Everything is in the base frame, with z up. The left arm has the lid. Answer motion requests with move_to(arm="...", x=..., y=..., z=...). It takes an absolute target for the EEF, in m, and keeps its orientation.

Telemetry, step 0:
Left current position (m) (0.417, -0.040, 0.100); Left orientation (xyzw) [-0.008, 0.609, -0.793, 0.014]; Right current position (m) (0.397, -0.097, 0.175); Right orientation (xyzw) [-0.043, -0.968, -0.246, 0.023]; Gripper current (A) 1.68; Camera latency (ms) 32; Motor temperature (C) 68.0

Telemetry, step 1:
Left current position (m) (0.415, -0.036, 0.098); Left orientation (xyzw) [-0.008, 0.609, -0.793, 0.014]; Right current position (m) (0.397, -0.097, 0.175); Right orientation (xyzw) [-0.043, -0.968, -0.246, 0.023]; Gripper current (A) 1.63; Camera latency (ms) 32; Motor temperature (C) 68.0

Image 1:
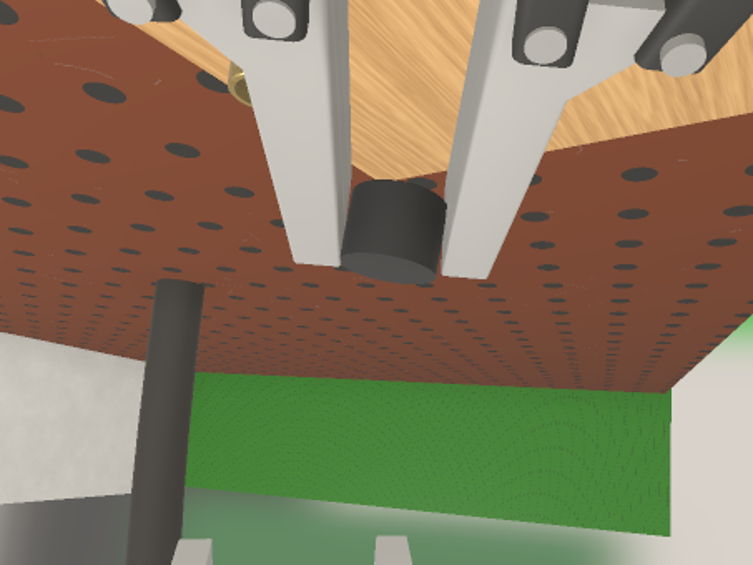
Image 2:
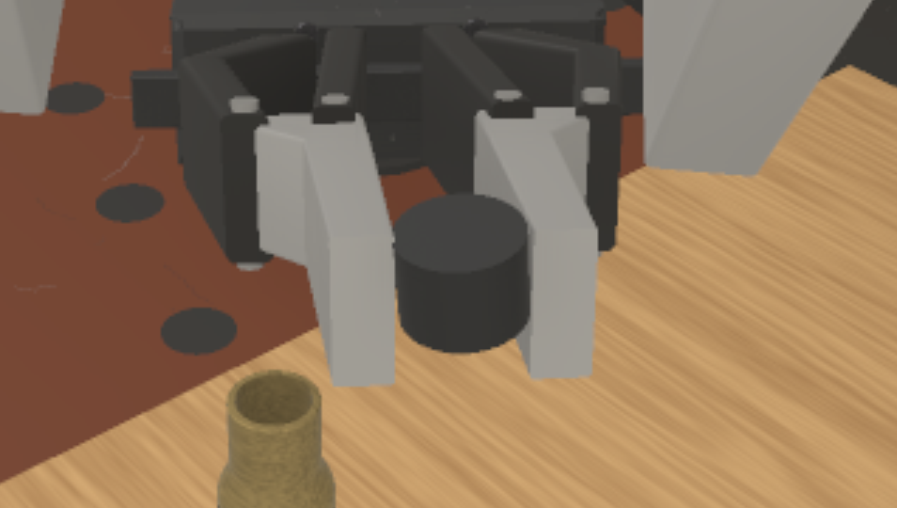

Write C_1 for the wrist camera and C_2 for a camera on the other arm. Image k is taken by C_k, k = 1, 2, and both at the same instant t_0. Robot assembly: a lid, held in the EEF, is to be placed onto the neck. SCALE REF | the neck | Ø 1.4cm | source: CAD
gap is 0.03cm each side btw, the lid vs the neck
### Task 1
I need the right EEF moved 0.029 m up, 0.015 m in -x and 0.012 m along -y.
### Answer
move_to(arm="right", x=0.382, y=-0.109, z=0.204)

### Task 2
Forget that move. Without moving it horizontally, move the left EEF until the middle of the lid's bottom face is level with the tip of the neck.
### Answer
move_to(arm="left", x=0.415, y=-0.036, z=0.081)

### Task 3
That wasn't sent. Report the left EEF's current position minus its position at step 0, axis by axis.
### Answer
(-0.002, 0.004, -0.002)
